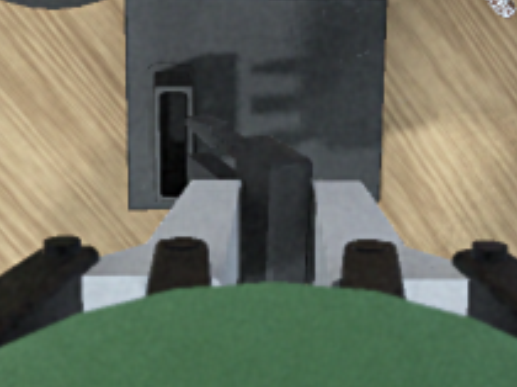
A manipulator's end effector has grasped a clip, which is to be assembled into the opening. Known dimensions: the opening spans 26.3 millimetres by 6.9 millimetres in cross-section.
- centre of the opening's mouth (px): (173, 145)
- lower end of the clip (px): (197, 162)
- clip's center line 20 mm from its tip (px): (233, 190)
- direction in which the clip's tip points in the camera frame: [-0.47, -0.25, 0.85]
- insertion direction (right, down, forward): [-0.15, -0.18, 0.97]
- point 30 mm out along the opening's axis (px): (176, 174)
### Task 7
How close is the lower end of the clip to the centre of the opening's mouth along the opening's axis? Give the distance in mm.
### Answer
Unclear from nearly end-on: probably 2 to 23 mm. A look from the side would settle it.
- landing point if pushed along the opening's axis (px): (195, 152)
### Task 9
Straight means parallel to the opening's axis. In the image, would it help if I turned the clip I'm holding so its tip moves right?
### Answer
Yes
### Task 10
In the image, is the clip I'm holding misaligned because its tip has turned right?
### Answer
No
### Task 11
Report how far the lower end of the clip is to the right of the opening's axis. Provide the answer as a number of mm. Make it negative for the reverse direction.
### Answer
5.2
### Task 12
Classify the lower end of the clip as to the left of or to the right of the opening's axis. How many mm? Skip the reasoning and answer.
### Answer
right, 5.2 mm
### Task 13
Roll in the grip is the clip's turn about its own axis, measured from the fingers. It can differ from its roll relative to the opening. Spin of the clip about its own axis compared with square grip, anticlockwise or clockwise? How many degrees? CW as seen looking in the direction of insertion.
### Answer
clockwise, 2°
